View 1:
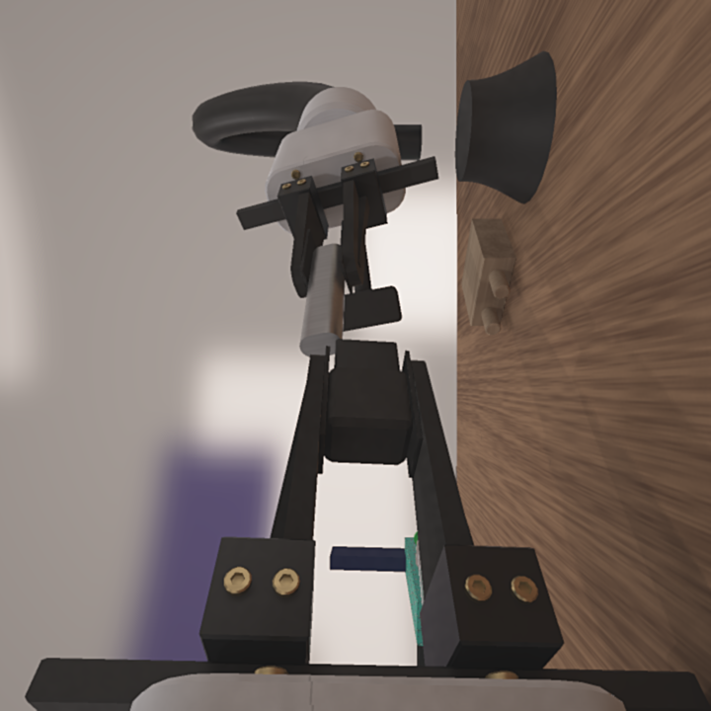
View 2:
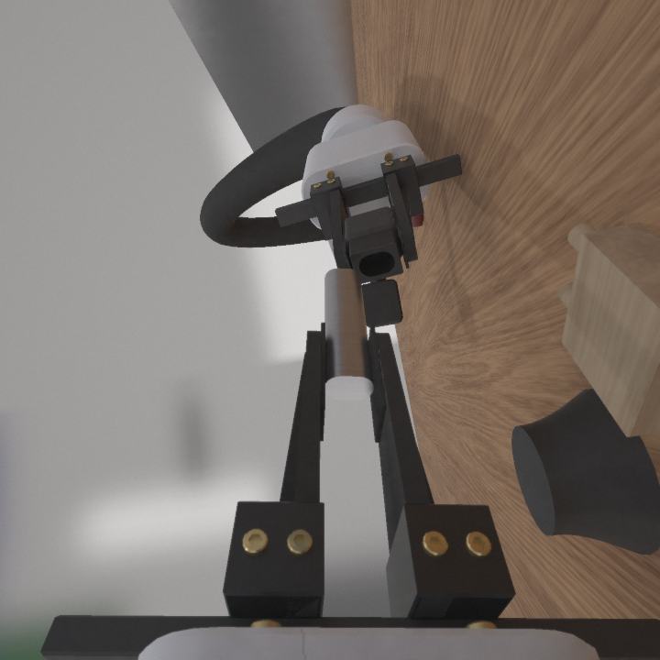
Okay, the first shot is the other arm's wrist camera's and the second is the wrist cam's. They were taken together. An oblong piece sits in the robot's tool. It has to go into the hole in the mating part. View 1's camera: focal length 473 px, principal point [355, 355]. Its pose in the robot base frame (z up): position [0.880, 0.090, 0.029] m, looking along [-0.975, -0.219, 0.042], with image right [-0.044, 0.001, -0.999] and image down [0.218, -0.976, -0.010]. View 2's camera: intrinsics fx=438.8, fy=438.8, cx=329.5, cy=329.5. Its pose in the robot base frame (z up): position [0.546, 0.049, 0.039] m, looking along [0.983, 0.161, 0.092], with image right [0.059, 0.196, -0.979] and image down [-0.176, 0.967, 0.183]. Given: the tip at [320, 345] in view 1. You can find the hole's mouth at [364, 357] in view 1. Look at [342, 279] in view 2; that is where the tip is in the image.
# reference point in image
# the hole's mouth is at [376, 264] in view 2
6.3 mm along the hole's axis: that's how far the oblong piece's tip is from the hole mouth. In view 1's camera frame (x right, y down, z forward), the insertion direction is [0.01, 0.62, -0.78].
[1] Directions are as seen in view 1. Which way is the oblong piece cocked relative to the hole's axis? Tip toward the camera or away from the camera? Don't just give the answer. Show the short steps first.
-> Tip at [320, 345]
50 mm back along its center line: [328, 268]
If it were straight, that would be at [327, 272]
The difference has a component of 4.9 px toward the camera
At about 2.14 px/mm, that's 4.9 / 2.14 = 2.3 mm
Its rear end leans asin(2.3 / 50) = 3° that way, so its tip points away from the camera
Final answer: Away
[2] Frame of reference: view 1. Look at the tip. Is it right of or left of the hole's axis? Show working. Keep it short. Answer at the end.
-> Tip at [320, 345], hole at [364, 357]
Gap along the axis ≈ 6.3 mm
Pushed straight in, it lands at [319, 357]
Its miss has a component of 44.7 px left
Scale that way ≈ 3.07 px/mm
Offset = 44.7 / 3.07 = 14.6 mm
Final answer: Left
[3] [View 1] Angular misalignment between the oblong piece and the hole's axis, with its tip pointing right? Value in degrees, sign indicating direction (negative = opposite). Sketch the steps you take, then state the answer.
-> Tip at [320, 345]
50 mm back along its center line: [328, 268]
If it were straight, that would be at [327, 272]
The difference has a component of 1.2 px right
At about 2.4 px/mm, that's 1.2 / 2.4 = 0.5 mm
Its rear end leans asin(0.5 / 50) = 1° that way, so its tip points left
Final answer: -1
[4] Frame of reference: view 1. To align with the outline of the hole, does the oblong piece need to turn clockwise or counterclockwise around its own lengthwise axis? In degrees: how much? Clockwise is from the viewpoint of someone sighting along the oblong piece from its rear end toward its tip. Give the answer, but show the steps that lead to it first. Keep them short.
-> Across its tip, its midline runs from [300, 349] to [341, 341]
Matched to the hole, that would run from [299, 344] to [342, 346]
So it's rolled about 20° clockwise
Final answer: Counterclockwise, 20°
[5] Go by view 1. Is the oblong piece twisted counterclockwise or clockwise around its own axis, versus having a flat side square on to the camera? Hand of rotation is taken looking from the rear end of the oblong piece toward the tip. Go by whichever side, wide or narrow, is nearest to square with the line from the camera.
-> Clockwise
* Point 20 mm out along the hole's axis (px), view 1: [363, 322]
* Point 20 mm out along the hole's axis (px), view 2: [380, 289]
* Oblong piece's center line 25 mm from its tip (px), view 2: [344, 316]
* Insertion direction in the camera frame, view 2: [0.01, -0.59, 0.81]
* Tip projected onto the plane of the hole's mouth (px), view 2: [342, 271]
